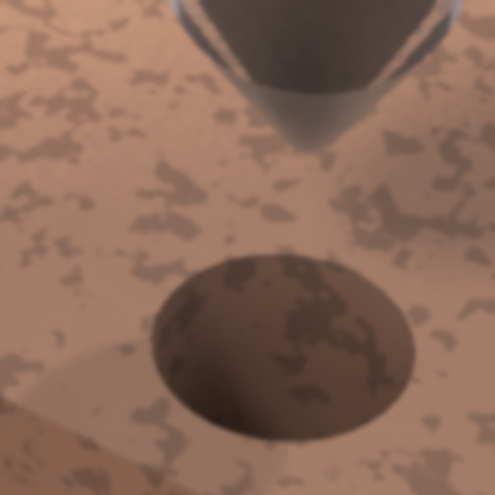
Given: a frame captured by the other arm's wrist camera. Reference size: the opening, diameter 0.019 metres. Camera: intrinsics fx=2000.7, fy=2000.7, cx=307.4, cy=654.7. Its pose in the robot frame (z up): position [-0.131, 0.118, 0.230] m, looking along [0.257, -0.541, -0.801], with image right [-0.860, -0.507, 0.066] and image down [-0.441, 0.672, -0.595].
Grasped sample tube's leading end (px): (309, 123)
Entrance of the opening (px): (283, 344)
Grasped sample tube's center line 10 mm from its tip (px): (313, 31)
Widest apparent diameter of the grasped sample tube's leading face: 68 px
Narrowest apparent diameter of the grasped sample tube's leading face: 58 px
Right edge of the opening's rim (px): (415, 355)
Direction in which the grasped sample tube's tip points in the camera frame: [-0.02, 0.33, 0.95]
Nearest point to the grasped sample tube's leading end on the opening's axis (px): (296, 183)
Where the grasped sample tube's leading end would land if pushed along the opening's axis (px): (295, 285)

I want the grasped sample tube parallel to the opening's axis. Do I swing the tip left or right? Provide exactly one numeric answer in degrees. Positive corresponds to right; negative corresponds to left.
-1

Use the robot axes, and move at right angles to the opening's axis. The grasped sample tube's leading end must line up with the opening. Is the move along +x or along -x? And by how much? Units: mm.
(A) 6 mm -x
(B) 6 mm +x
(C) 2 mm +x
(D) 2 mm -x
D

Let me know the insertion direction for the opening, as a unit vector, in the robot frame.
[0.00, 0.00, -1.00]

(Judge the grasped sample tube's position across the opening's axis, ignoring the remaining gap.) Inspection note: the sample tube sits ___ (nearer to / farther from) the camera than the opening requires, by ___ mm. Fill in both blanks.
Farther from, 6 mm

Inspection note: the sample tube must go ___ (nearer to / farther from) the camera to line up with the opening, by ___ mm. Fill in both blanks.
Nearer to, 6 mm

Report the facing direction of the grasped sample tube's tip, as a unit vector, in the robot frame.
[0.12, -0.28, -0.95]

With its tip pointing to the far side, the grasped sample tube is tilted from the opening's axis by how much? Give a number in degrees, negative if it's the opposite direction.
+18

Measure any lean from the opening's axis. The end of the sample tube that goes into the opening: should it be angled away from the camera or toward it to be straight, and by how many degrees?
Toward the camera, 18°
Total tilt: 18°
